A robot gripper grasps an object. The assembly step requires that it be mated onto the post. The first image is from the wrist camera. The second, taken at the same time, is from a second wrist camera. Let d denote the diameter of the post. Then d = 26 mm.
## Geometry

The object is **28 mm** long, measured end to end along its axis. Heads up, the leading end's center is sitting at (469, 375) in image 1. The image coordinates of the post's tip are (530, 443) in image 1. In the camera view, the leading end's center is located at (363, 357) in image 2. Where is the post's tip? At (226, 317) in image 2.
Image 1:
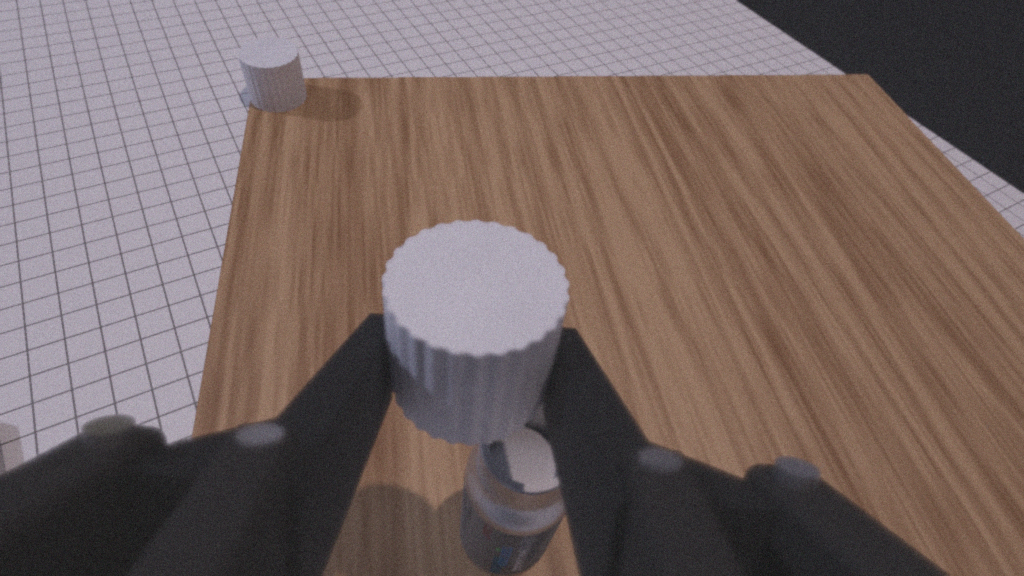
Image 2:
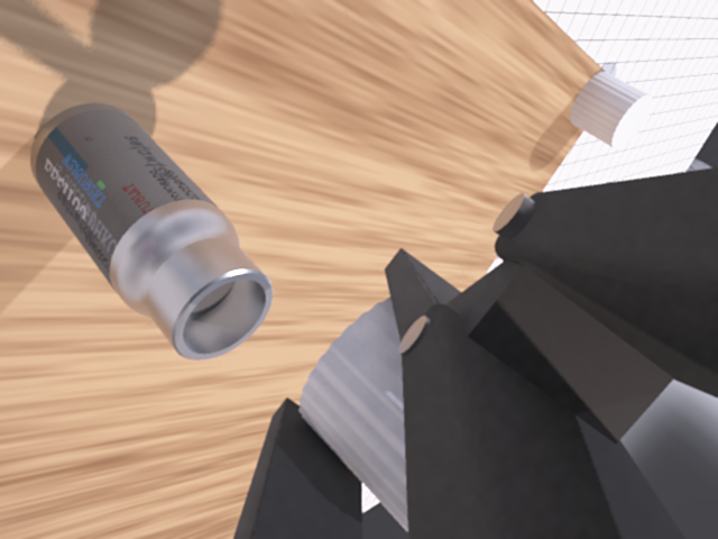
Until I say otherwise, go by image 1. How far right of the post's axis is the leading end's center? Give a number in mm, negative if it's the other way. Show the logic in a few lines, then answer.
Leading end at (469, 375), post at (530, 443)
Gap along the axis ≈ 33.4 mm
Pushed straight on, it lands at (464, 441)
Its miss has a component of 65.5 px left
Scale that way ≈ 3.94 px/mm
Offset = 65.5 / 3.94 = 16.6 mm
Answer: -16.6

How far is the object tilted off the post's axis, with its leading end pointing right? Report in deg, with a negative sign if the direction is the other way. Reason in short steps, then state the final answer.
Leading end at (469, 375)
20 mm back along its center line: (474, 312)
If it were straight, that would be at (474, 319)
The difference has a component of 1.9 px left
At about 5.49 px/mm, that's 1.9 / 5.49 = 0.3 mm
Its tail end leans asin(0.3 / 20) = 1° that way, so its leading end points right
Answer: 1

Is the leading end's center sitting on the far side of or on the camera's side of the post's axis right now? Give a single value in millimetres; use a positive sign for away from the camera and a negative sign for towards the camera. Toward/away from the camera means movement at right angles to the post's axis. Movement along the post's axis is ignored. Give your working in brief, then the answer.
Image 1: leading end at (469, 375), post at (530, 443)
Image 2: leading end at (363, 357), post at (226, 317)
Let g be the gap along the axis, d the offset away from image 1's camera, and s the offset to the right in image 1
s ≈ -16.6 mm
In image 1 it looks 9.1 mm out along the axis: 0.42 g + 0.9 d + 0.12 s = 9.1
In image 2 it looks 22.7 mm out along the axis: 0.81 g + 0.56 d + 0.16 s = 22.7
Solving: g = 33.6 mm, d = -3.4 mm
Answer: -3.4

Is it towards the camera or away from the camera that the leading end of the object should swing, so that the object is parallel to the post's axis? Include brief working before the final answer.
Leading end at (469, 375)
20 mm back along its center line: (474, 312)
If it were straight, that would be at (474, 319)
The difference has a component of 7.5 px away from the camera
At about 4.49 px/mm, that's 7.5 / 4.49 = 1.7 mm
Its tail end leans asin(1.7 / 20) = 5° that way, so its leading end points towards the camera
Answer: away

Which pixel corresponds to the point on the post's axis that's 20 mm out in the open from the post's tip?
(541, 407)

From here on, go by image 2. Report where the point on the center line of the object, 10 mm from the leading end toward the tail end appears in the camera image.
(399, 392)

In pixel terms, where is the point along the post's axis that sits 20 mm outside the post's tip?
(276, 377)

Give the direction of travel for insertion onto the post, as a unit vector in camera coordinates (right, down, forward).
[-0.63, -0.59, 0.51]

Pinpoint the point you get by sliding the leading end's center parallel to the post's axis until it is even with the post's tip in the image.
(267, 257)
